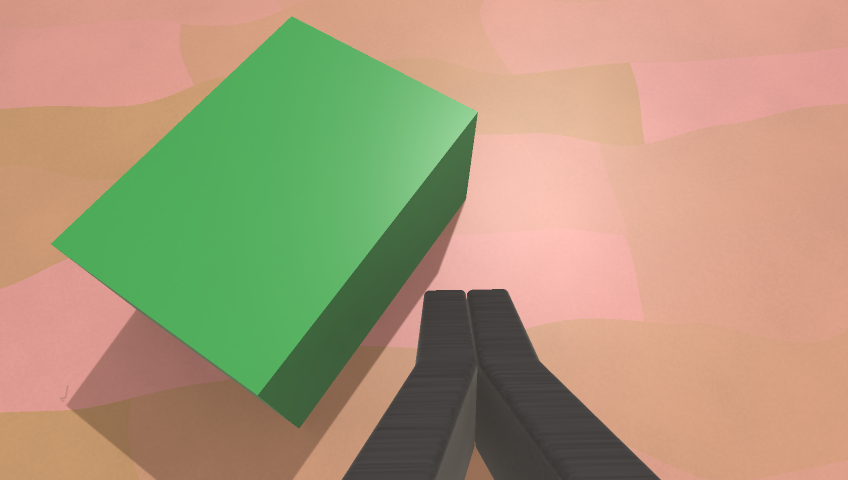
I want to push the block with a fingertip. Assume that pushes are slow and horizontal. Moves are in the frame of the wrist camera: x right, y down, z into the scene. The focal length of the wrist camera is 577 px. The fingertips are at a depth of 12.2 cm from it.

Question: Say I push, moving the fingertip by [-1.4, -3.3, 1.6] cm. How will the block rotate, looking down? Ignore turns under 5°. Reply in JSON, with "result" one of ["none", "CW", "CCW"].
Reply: {"result": "CCW"}

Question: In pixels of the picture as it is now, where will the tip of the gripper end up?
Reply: [402, 184]

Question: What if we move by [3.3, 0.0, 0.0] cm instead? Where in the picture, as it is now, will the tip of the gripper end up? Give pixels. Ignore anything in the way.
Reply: [619, 332]

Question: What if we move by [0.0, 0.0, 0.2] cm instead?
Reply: [464, 330]
